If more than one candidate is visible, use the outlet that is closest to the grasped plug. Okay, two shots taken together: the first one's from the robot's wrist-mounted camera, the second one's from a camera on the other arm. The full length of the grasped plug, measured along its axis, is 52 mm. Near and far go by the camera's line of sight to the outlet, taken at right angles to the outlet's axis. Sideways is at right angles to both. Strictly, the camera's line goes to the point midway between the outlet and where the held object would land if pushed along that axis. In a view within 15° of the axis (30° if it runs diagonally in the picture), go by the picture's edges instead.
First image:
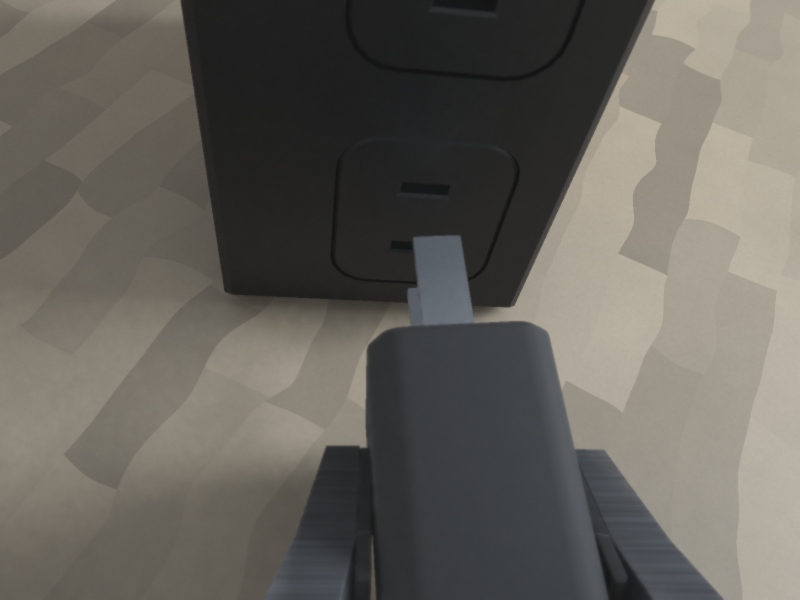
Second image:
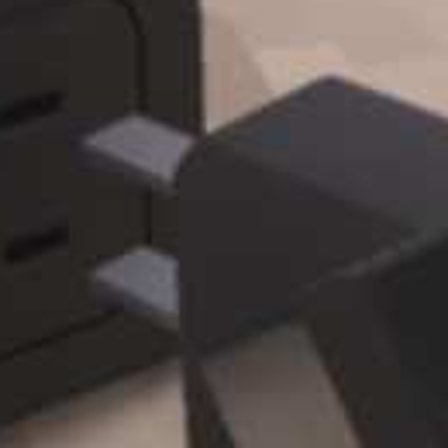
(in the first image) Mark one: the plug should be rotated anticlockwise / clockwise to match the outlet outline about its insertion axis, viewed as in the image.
clockwise
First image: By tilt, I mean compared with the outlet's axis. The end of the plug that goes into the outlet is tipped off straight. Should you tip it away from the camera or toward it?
away
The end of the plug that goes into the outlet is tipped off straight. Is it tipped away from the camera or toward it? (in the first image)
toward
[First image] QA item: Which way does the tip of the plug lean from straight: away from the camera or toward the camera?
The tip leans 4° toward the camera.
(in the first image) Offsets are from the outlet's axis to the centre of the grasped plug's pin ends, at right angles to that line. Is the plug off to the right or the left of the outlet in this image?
The right
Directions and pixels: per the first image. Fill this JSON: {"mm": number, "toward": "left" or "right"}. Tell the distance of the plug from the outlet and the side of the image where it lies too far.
{"mm": 2, "toward": "right"}
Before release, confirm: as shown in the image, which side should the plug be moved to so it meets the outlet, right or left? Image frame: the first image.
Left
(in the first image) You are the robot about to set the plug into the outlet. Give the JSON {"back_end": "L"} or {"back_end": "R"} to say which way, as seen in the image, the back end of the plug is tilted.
{"back_end": "R"}
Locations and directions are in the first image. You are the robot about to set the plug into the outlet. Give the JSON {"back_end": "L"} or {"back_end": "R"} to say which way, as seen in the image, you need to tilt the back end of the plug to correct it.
{"back_end": "L"}
